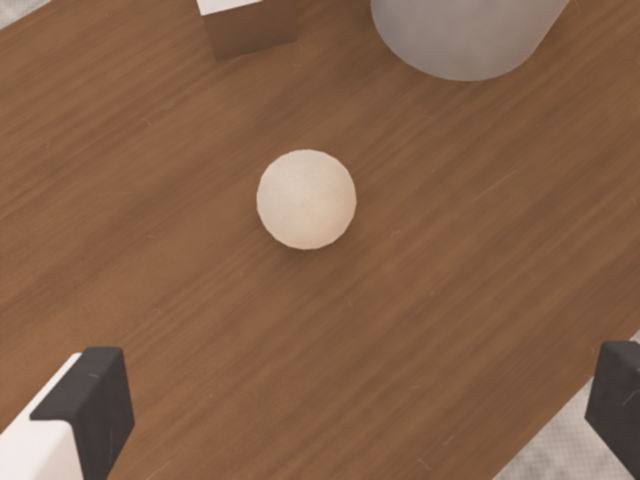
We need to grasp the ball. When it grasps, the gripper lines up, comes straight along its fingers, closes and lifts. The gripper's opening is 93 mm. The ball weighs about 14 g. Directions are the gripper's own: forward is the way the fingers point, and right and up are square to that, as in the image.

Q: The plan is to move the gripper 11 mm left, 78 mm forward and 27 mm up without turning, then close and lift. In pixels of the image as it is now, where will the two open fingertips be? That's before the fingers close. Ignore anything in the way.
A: (174, 178) and (441, 176)

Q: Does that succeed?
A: Yes.

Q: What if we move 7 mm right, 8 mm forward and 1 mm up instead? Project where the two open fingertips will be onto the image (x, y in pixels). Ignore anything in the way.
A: (178, 358) and (603, 353)
